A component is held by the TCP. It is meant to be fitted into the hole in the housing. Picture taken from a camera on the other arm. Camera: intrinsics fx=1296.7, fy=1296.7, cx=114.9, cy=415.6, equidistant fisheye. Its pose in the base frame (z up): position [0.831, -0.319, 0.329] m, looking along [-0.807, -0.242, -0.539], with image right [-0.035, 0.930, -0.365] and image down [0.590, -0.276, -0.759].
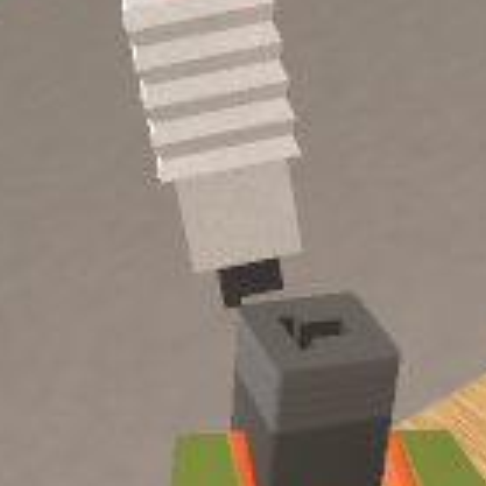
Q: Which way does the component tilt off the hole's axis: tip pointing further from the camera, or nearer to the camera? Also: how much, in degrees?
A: further, 4 degrees

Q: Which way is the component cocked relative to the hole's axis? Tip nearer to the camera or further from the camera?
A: further

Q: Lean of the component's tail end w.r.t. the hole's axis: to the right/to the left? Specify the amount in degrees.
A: left, 12 degrees

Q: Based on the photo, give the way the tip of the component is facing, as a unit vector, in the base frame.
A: [-0.01, -0.16, -0.99]

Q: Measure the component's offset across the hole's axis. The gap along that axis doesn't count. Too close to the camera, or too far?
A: Too far.

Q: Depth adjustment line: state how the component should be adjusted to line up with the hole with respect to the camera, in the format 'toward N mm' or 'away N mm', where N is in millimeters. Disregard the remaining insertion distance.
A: toward 4 mm

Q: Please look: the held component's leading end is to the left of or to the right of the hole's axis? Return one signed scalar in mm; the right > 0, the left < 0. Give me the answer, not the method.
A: -8

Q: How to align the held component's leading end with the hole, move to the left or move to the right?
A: right

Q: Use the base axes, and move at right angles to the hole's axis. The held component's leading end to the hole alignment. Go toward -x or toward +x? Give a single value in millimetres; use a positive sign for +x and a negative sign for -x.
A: 5

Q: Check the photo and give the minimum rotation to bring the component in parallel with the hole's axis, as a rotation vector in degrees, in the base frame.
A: [-12, -2, 0]

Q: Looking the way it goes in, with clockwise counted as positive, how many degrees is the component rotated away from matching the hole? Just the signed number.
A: +12

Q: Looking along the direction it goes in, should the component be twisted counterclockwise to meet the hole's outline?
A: Yes.

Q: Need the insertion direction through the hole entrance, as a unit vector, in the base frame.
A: [0.03, -0.36, -0.93]

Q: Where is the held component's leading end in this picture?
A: [252, 288]

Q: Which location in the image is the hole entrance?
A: [317, 329]

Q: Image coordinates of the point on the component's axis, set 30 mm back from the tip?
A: [207, 59]

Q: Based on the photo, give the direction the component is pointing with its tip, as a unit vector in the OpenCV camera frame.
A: [0.22, 0.79, 0.58]

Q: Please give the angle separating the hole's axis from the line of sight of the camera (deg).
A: 60 degrees

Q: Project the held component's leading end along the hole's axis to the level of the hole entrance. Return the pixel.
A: [251, 308]

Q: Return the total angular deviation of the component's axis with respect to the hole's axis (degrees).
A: 12 degrees

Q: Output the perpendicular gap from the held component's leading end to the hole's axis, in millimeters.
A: 9 mm
